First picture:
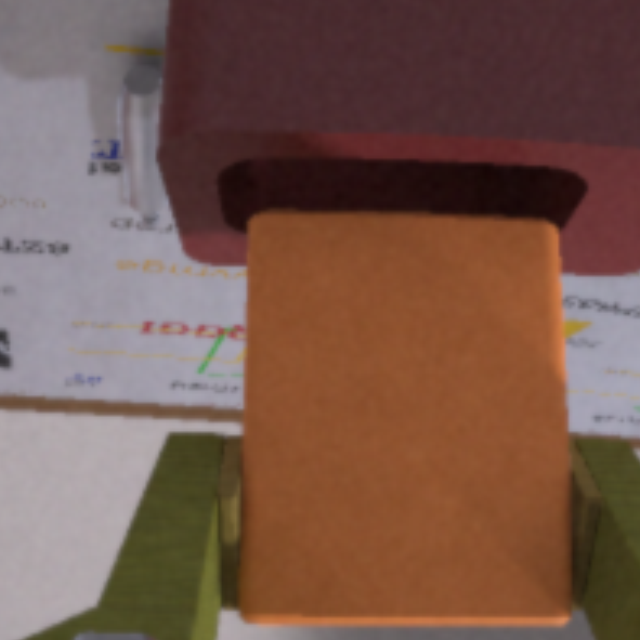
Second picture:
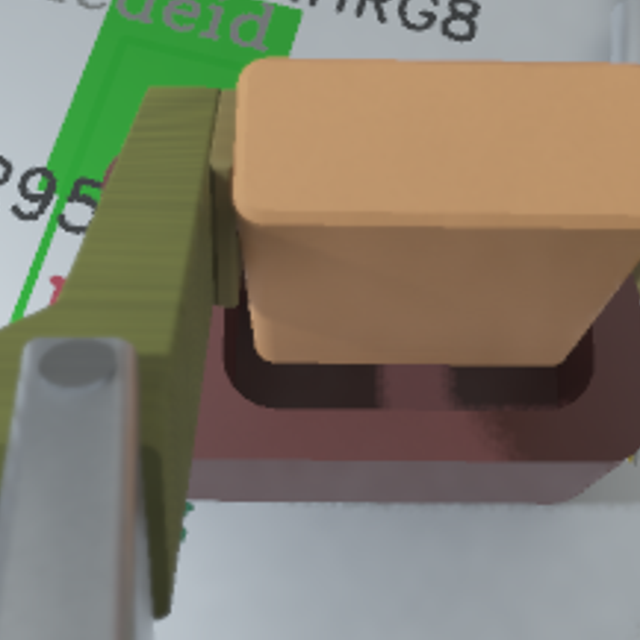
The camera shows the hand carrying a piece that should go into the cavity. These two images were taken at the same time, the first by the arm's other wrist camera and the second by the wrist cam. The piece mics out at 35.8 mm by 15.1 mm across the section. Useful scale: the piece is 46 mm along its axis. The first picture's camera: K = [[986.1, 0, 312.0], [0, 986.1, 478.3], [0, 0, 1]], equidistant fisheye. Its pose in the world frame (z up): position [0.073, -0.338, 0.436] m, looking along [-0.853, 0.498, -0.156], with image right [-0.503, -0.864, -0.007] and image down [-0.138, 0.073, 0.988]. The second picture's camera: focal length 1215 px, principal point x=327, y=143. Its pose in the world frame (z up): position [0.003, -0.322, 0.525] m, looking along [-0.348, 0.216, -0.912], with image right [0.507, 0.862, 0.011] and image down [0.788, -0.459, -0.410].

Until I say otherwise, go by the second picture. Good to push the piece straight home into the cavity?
Yes. It's lined up and straight, so push it straight in.
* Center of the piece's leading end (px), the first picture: x=401, y=235
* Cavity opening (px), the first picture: x=400, y=203
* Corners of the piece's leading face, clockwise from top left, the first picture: x=255, y=209, x=553, y=219, x=528, y=260, x=260, y=253
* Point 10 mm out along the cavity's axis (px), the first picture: x=402, y=279
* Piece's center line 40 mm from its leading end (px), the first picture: x=403, y=572
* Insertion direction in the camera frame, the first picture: [0.01, -0.99, 0.16]
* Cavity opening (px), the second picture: x=408, y=313
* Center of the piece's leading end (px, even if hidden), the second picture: x=410, y=302
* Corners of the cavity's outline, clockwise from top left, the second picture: x=228, y=221, x=583, y=225, x=599, y=412, x=220, y=408
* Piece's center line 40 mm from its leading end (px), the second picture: x=447, y=165
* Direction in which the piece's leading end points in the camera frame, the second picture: [-0.02, 0.41, 0.91]
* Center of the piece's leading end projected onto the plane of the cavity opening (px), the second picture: x=408, y=312
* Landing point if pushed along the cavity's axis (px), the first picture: x=400, y=203
